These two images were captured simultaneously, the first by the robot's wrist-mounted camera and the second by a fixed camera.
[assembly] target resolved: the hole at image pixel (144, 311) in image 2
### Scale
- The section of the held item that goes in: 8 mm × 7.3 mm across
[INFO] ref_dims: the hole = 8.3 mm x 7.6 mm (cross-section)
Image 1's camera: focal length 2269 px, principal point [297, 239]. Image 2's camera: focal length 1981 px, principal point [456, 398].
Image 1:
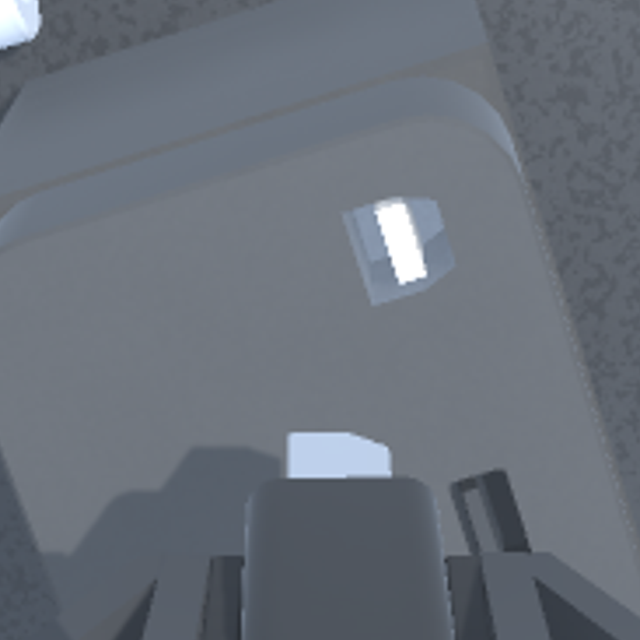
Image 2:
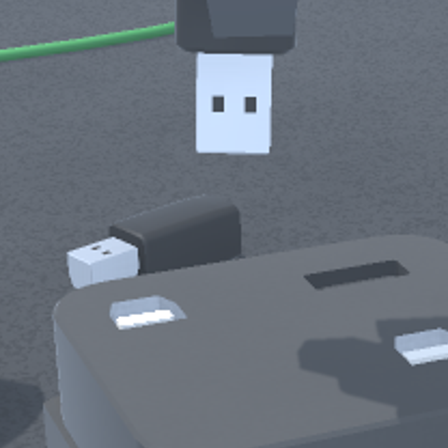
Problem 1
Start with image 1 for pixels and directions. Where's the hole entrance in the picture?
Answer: [401, 246]
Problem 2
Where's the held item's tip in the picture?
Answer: [338, 481]
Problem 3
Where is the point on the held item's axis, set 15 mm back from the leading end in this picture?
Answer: [343, 580]
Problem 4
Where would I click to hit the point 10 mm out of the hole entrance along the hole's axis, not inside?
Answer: [404, 284]
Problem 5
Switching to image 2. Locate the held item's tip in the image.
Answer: [232, 143]
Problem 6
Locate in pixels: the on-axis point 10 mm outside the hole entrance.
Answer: [139, 233]
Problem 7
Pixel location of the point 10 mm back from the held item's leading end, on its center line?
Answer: [233, 56]
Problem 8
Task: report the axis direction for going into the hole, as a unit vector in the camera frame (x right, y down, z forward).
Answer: [-0.01, 0.89, 0.45]
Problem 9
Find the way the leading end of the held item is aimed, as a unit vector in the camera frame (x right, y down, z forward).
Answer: [-0.07, 0.90, 0.43]
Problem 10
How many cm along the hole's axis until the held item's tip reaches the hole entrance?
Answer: 2.2 cm
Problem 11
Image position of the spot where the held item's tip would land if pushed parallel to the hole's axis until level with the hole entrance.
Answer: [239, 325]
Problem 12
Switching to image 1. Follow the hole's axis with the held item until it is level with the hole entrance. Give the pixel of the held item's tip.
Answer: [338, 375]
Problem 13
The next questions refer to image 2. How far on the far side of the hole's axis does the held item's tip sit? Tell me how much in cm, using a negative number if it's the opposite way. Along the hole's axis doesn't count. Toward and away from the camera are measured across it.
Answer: -0.5
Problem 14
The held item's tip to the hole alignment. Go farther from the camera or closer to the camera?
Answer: Farther
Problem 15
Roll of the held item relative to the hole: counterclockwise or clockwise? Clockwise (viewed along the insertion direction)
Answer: Clockwise
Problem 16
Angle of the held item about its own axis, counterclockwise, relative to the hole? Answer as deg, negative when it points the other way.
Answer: -17.3
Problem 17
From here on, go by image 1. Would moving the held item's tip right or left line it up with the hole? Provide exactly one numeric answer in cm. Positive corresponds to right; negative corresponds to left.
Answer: 0.6
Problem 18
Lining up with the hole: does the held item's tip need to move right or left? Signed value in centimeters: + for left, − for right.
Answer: -0.6
